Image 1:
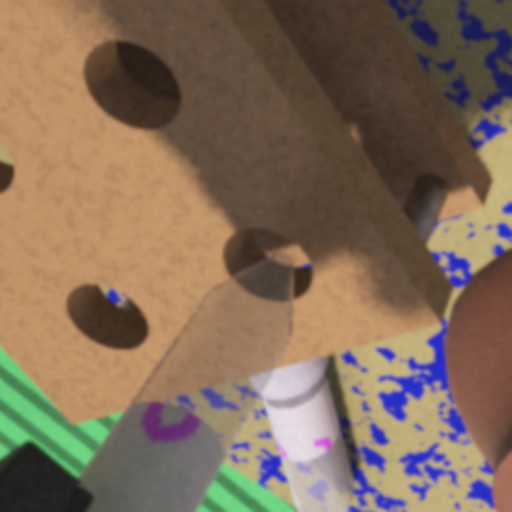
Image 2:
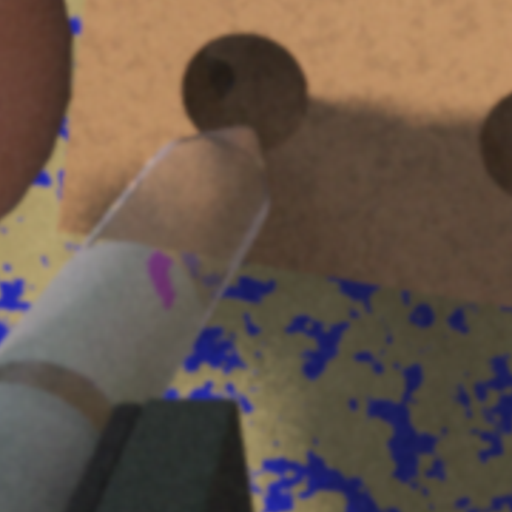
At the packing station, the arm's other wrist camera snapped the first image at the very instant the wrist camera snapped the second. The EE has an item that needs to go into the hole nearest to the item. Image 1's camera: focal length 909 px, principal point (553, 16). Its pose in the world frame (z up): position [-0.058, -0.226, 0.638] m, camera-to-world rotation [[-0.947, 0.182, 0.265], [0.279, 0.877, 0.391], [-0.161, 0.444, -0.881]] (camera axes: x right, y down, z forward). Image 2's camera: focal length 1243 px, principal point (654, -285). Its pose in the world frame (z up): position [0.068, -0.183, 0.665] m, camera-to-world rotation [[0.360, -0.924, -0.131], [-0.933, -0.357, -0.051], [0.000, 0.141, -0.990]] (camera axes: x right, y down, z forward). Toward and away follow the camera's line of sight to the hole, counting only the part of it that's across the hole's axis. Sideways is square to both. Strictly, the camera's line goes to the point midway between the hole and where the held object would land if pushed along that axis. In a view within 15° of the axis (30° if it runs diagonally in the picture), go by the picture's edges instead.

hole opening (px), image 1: (267, 265)
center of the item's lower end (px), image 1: (283, 260)
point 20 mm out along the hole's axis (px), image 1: (180, 402)
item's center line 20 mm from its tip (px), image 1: (197, 400)
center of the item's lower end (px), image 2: (242, 139)
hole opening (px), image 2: (245, 93)
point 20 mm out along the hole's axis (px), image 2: (155, 214)
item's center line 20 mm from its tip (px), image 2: (152, 271)
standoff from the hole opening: 1 mm
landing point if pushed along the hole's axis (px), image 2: (247, 132)
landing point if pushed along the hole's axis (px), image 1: (288, 253)
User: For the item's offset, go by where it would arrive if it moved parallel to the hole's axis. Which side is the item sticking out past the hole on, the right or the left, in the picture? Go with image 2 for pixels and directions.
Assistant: right
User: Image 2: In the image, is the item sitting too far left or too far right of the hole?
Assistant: Right
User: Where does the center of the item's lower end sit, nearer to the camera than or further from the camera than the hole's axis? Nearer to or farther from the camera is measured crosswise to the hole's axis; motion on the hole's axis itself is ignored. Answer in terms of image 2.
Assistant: further
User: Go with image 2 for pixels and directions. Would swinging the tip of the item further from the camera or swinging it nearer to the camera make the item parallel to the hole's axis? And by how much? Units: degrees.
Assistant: 0°
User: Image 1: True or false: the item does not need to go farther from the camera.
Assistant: False
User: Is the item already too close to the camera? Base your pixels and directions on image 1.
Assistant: Yes
